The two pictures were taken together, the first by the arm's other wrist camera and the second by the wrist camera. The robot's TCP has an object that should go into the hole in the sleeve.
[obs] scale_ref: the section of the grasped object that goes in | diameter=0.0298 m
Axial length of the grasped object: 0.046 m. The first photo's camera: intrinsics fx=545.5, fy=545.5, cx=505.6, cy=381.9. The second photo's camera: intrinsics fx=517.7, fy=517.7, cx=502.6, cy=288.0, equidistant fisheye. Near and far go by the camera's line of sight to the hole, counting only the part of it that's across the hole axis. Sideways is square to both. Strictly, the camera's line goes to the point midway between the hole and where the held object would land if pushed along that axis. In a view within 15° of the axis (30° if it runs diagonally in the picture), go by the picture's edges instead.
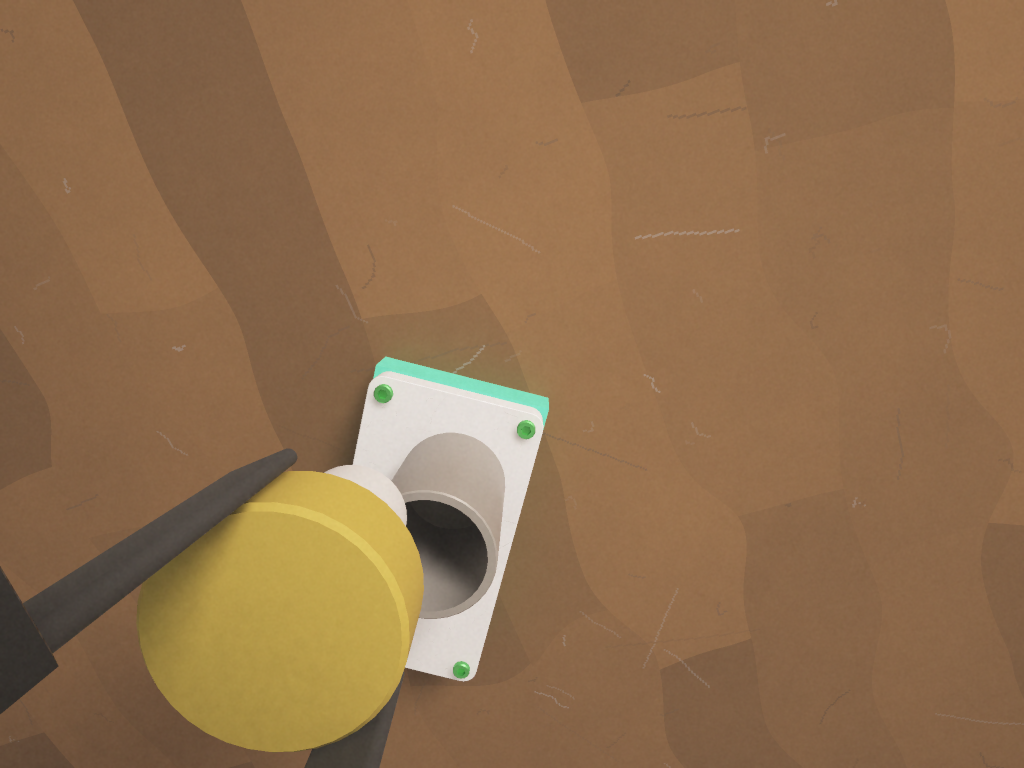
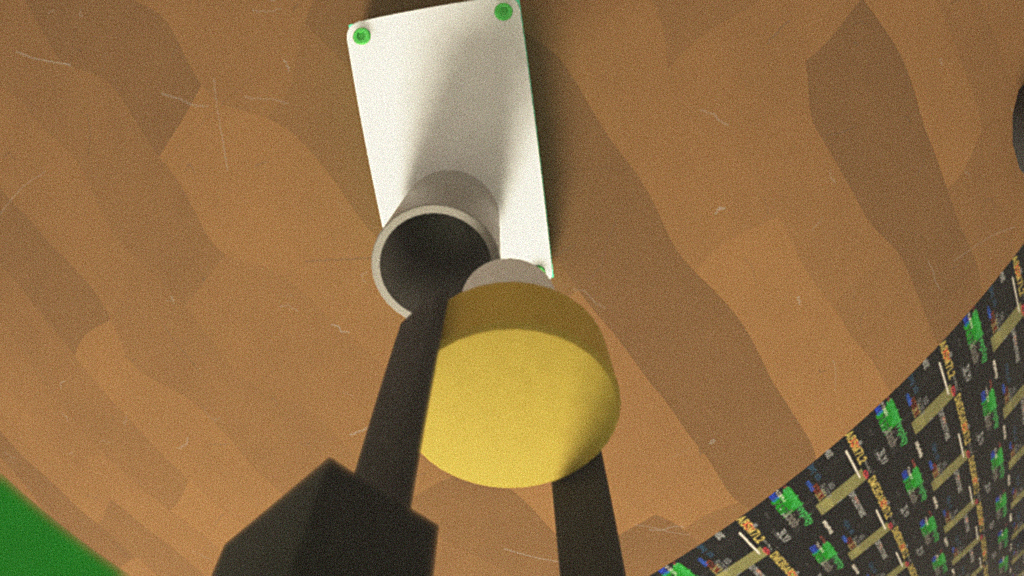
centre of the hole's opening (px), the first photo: (426, 557)
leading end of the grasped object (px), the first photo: (354, 515)
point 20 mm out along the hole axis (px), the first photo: (409, 605)
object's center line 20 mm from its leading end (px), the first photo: (326, 555)
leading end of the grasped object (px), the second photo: (508, 301)
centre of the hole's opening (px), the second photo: (435, 268)
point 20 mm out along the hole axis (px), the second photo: (426, 299)
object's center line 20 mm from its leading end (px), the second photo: (509, 343)
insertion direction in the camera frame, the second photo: [-0.02, -0.40, 0.92]
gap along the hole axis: 6 mm
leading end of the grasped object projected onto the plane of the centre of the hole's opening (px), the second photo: (508, 291)
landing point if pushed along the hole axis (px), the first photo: (362, 504)
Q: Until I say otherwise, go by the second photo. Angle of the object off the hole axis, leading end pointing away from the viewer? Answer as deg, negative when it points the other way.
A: -4
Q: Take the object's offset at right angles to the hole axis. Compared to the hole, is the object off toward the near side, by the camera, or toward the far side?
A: Toward the far side, 5 mm.
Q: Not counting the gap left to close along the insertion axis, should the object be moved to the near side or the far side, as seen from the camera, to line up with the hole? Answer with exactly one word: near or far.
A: near
